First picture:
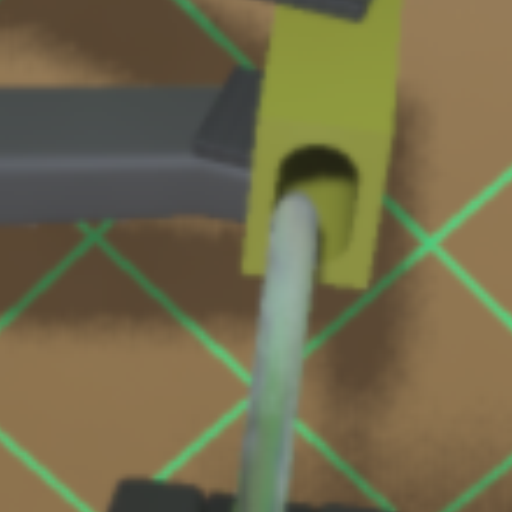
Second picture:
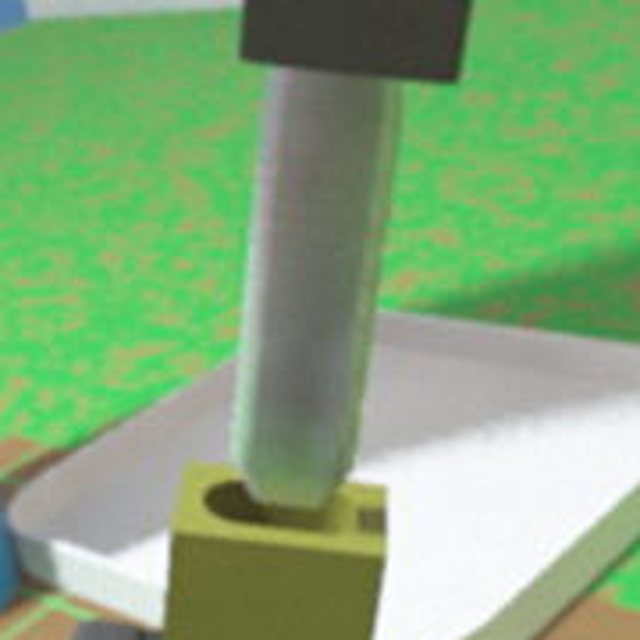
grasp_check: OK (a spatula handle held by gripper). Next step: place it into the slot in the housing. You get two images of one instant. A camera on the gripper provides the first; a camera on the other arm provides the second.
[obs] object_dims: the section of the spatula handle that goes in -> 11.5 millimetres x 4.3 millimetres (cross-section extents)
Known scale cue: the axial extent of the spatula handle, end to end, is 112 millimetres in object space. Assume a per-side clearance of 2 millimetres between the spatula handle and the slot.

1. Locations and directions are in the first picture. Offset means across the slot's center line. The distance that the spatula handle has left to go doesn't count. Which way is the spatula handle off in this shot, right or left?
It's off to the left.
